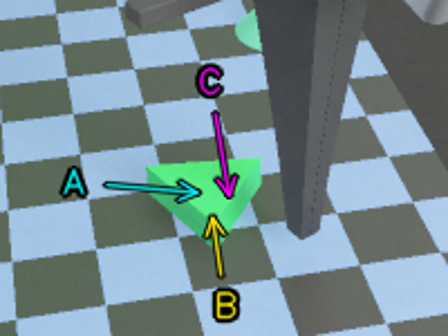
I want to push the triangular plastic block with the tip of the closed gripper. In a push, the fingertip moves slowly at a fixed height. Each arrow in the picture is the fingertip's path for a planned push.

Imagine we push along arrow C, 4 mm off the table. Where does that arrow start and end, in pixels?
From (215, 113) to (229, 195)

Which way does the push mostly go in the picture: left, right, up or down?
down

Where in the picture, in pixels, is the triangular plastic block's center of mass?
(207, 194)

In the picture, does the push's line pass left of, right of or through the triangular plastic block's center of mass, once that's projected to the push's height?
Right of it

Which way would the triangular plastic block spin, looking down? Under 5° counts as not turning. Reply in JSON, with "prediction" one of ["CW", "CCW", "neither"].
{"prediction": "CW"}
